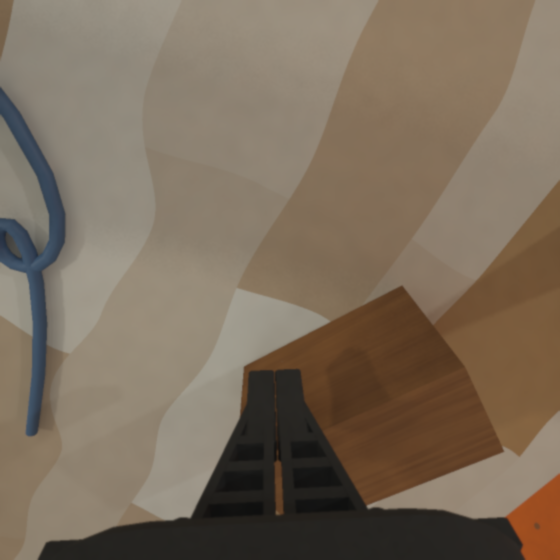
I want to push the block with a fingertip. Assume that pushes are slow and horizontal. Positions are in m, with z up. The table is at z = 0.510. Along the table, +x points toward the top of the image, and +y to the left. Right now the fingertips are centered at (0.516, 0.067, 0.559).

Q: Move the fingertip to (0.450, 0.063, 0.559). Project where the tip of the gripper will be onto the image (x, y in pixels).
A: (283, 495)

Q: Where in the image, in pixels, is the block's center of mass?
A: (353, 402)

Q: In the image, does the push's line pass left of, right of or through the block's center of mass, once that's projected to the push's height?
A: Left of it

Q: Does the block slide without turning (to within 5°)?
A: No

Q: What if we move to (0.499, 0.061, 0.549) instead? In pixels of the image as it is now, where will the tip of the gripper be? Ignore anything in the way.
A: (289, 396)

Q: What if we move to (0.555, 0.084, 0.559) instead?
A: (216, 280)
